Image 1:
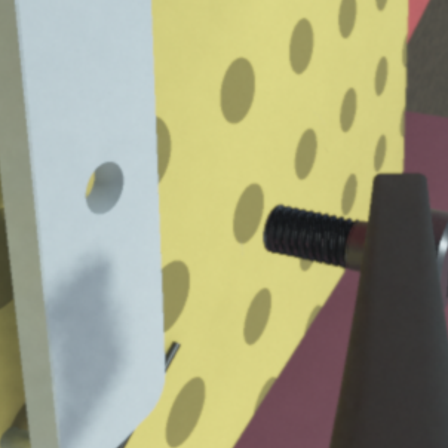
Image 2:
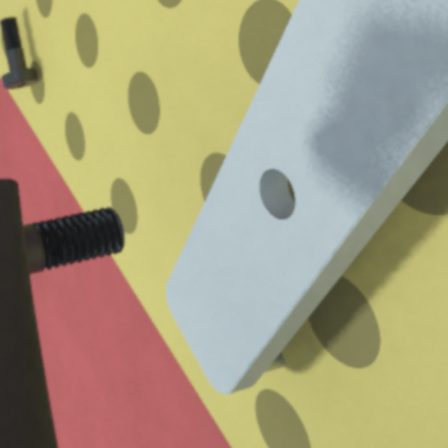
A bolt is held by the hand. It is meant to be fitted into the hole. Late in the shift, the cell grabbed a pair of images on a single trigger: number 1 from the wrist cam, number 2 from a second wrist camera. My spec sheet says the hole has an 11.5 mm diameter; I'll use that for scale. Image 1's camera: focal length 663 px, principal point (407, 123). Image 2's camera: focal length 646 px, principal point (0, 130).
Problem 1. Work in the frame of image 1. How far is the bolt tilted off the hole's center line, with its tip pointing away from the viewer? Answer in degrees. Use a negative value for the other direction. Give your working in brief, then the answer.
If it were straight, the bolt would be seen about 66° from end-on
It's seen about 65° from end-on
Its back end leans 66 - 65 = 1° toward the viewer, so its tip points away from the viewer
=> 1

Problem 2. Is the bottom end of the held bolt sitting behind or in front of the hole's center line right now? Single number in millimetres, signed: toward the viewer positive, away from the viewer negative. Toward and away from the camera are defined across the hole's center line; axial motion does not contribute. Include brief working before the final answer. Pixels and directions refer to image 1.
Image 1: tip at (273, 227), hole at (105, 188)
Image 2: tip at (114, 229), hole at (276, 194)
Let g be the gap along the axis, d the offset away from image 1's camera, and s the offset downward in image 1
s ≈ 0.7 mm
In image 1 it looks 31.7 mm out along the axis: 0.79 g + 0.61 d = 31.7
In image 2 it looks 0.0 mm across the axis (down is positive): -1.0 d - 0.07 s = 0.0
Solving: g = 40.2 mm, d = 0.0 mm
=> 0.0
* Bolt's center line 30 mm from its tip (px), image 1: (418, 258)
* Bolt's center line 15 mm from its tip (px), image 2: (46, 245)
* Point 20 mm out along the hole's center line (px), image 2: (198, 211)
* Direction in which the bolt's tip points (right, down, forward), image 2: [0.95, -0.16, 0.27]
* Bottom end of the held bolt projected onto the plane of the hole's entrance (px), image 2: (278, 193)
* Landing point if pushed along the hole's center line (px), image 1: (104, 191)
